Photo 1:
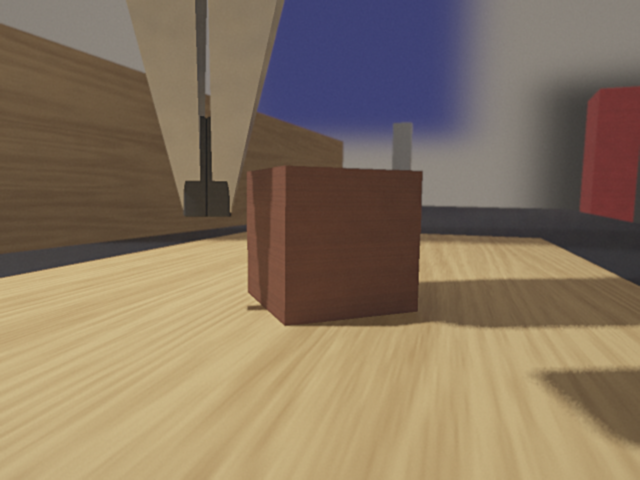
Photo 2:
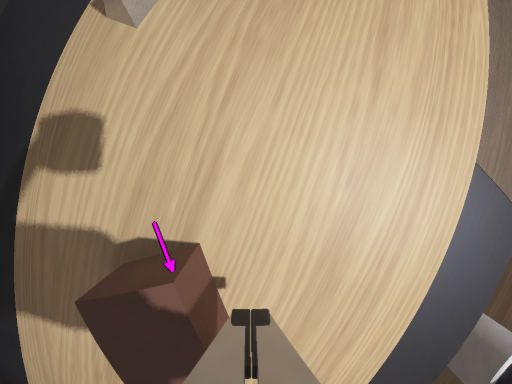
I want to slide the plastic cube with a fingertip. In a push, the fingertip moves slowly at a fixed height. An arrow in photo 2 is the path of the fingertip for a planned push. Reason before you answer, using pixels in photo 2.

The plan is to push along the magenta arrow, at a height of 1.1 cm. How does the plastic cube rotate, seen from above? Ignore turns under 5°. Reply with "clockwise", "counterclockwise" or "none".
Center of mass: (162, 316)
Path: (154, 223) to (172, 270)
Looking along the push, its line passes 0.9 cm left of the center of mass.
Pushing on the left turns it clockwise.
Answer: clockwise
